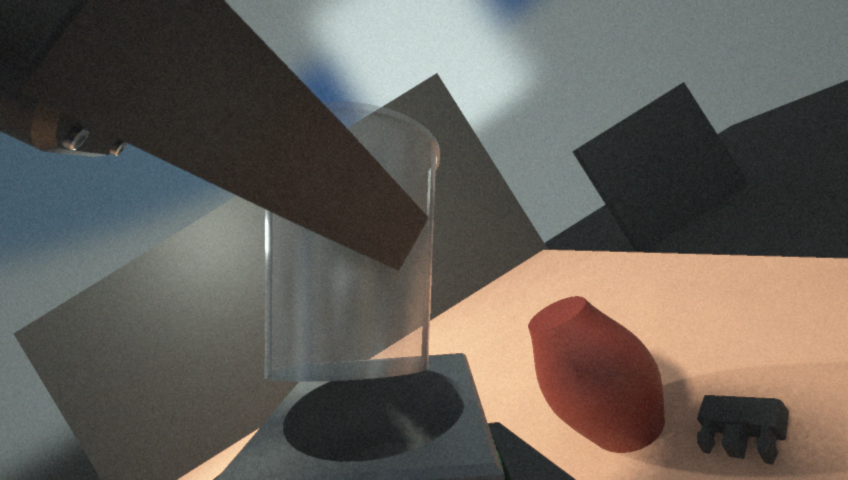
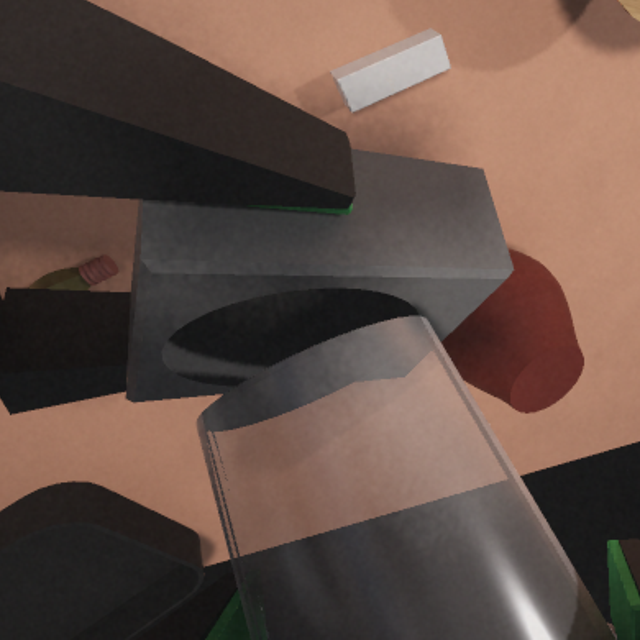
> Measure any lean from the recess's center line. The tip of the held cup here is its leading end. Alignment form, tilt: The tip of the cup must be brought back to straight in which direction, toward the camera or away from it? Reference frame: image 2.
The tip must be brought back 7° away from the camera.
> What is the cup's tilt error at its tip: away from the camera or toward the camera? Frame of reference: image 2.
The tip is off by 7° toward the camera.
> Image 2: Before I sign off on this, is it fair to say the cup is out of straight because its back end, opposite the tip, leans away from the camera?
Yes
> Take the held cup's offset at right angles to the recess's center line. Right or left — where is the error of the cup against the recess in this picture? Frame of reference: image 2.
Right
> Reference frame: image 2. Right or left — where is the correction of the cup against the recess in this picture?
Left
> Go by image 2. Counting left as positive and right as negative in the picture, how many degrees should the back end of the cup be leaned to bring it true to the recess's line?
15°
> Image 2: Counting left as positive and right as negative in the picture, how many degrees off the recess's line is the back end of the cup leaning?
-15°
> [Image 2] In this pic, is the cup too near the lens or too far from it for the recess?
Too near
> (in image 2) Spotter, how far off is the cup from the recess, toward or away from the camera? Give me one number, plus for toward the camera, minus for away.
+7 mm
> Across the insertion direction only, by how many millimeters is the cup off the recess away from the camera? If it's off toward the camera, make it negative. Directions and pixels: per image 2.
-7 mm
